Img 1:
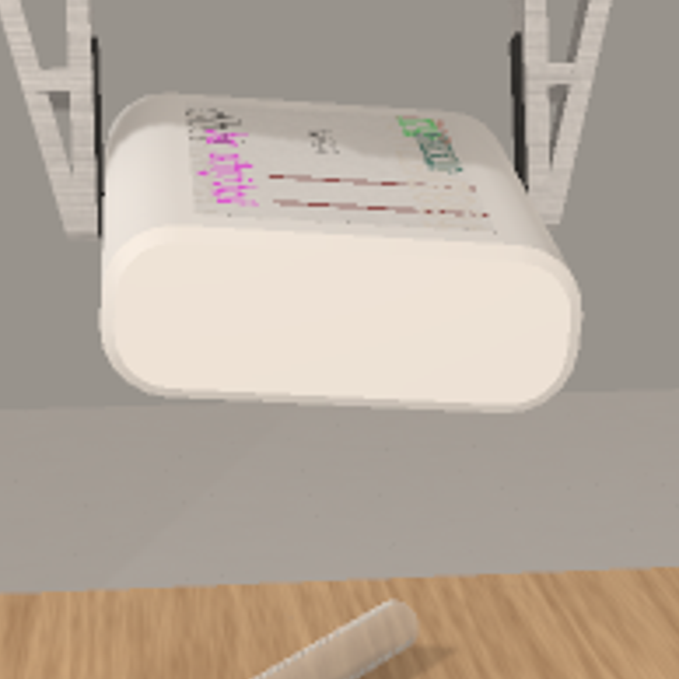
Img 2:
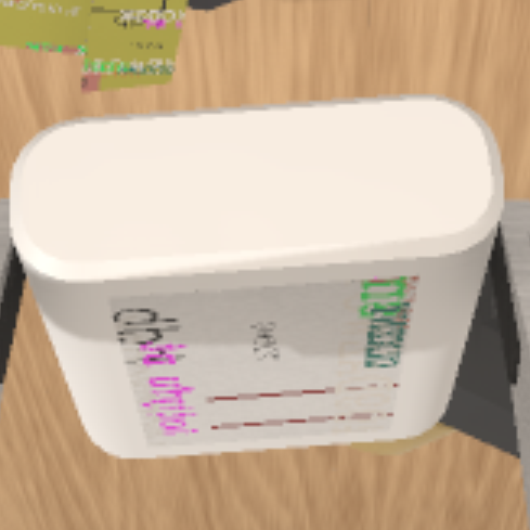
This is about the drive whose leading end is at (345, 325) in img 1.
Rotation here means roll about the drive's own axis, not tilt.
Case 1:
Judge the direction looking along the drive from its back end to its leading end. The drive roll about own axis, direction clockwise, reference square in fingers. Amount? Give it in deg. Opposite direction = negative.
-5
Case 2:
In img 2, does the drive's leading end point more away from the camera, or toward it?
Away
